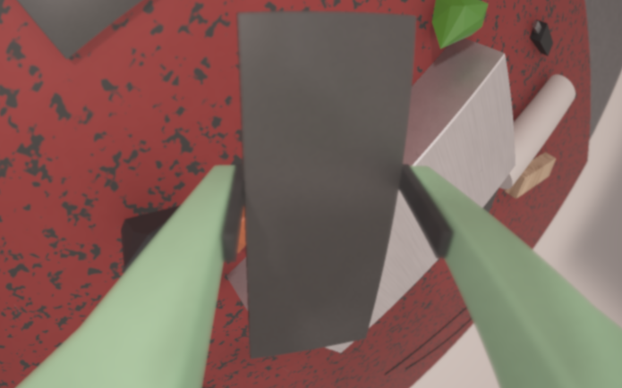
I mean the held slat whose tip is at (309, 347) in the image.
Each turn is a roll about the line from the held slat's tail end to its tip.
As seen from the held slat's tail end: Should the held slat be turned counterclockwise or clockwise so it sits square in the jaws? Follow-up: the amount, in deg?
12° clockwise

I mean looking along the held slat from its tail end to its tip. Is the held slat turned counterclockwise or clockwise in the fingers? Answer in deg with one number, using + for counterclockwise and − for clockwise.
12
